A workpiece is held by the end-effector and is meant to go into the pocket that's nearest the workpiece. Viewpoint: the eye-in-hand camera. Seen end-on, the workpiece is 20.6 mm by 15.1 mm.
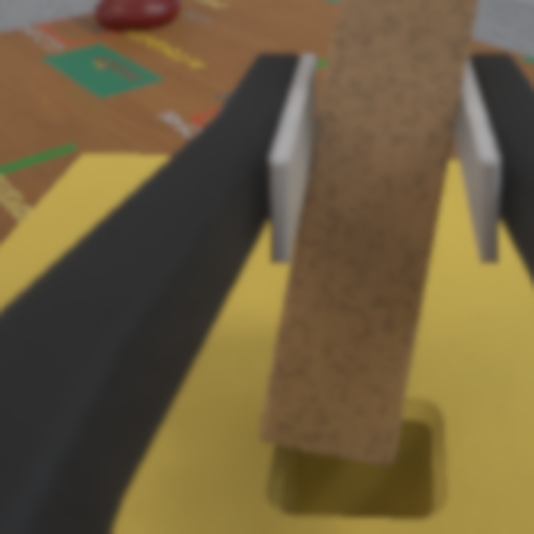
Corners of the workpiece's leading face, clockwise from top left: (272, 363), (393, 385), (394, 467), (256, 441)
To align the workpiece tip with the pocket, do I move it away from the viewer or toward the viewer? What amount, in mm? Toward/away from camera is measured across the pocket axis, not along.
Toward, 5.0 mm
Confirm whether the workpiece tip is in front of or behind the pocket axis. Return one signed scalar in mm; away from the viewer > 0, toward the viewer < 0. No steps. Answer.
5.0
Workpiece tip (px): (329, 412)
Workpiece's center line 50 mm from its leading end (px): (387, 99)
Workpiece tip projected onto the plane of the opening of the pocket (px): (329, 425)
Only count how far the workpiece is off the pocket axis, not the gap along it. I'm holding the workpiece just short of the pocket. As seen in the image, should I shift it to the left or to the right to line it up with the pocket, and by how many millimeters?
To the right, 4.7 mm
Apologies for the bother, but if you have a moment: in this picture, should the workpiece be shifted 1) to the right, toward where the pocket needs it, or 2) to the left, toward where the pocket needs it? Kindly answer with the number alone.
1
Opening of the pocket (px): (359, 451)
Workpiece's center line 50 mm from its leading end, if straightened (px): (329, 94)
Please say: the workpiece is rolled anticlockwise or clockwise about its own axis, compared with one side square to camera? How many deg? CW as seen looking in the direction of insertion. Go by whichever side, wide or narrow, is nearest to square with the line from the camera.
Anticlockwise, 4.5 degrees
